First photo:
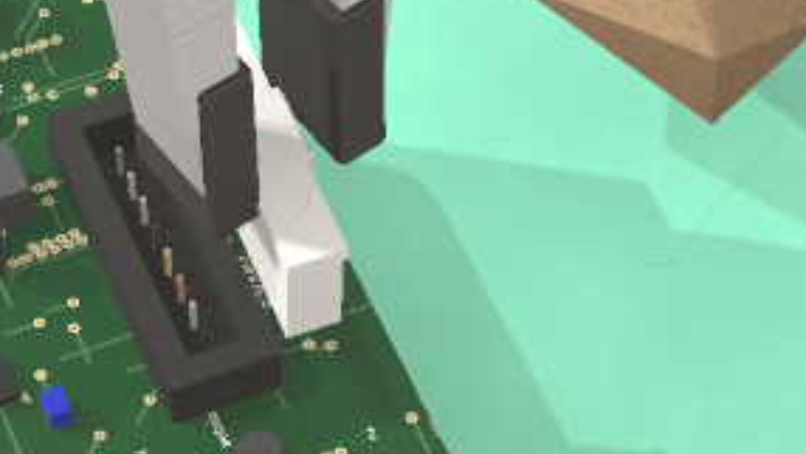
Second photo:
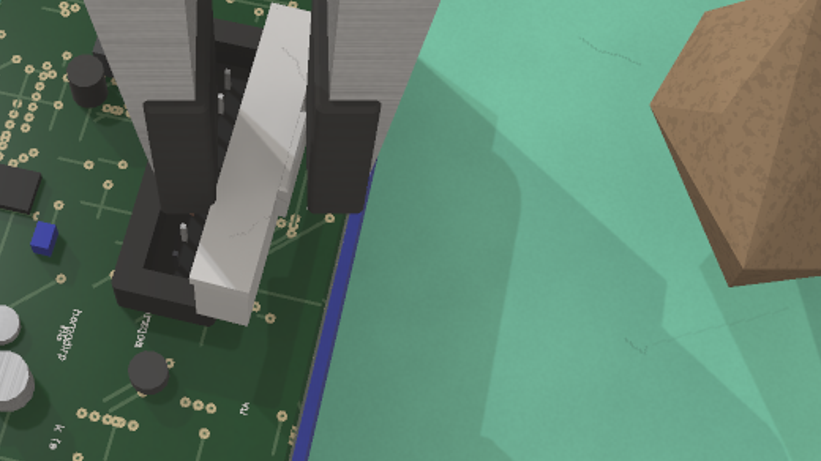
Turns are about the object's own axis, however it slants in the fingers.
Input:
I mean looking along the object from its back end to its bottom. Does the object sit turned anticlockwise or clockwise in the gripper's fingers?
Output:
clockwise
